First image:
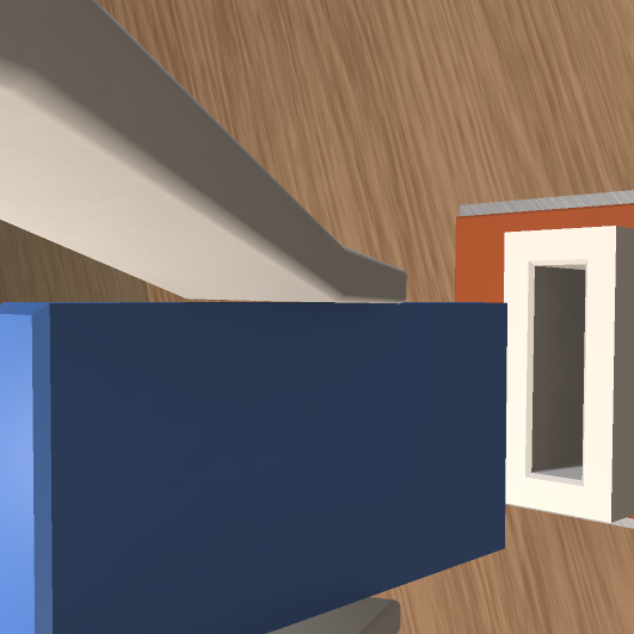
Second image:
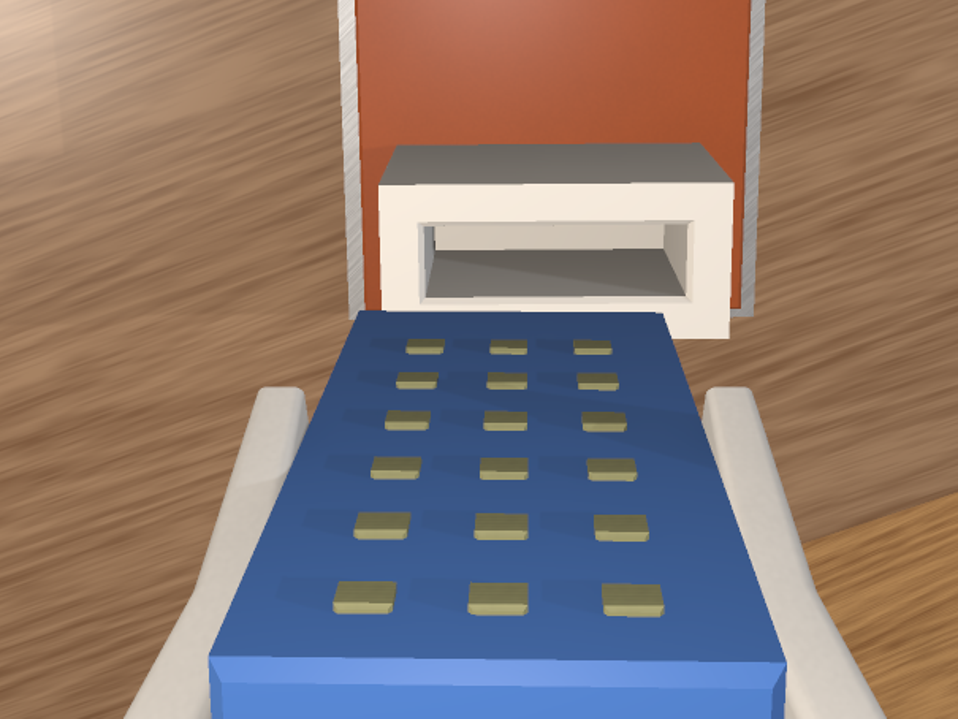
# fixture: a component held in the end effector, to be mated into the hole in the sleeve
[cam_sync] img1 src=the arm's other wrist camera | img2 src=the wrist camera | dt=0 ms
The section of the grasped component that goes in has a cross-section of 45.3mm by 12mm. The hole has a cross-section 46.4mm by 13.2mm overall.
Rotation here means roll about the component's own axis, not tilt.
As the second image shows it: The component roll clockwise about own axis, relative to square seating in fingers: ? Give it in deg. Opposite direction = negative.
0
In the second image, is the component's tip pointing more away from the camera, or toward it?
away
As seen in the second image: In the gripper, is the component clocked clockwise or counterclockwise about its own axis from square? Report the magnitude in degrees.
0°
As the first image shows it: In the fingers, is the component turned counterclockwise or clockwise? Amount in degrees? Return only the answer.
0°
